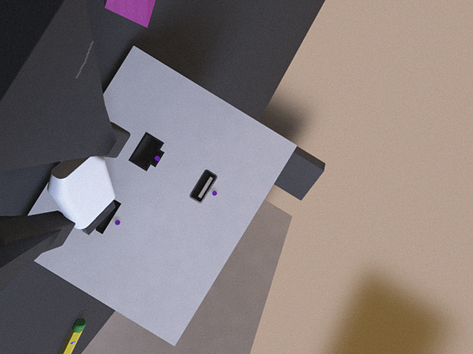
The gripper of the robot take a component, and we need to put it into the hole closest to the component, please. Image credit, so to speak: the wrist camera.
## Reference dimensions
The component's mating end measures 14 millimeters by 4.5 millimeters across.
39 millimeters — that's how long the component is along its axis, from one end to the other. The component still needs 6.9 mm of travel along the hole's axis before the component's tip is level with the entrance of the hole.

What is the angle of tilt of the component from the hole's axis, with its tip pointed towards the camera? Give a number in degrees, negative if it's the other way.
-23
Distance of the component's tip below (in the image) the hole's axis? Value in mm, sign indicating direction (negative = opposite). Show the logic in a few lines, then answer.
Tip at (98, 218), hole at (106, 215)
Gap along the axis ≈ 6.9 mm
Pushed straight in, it lands at (106, 215)
Its miss has a component of 0.0 px down in the image
Scale that way ≈ 2.44 px/mm
Offset = 0.0 / 2.44 = 0.0 mm
So: 0.0
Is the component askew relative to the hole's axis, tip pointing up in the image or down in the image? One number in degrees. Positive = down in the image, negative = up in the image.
+26
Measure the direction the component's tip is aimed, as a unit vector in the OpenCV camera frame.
[-0.24, 0.53, 0.82]
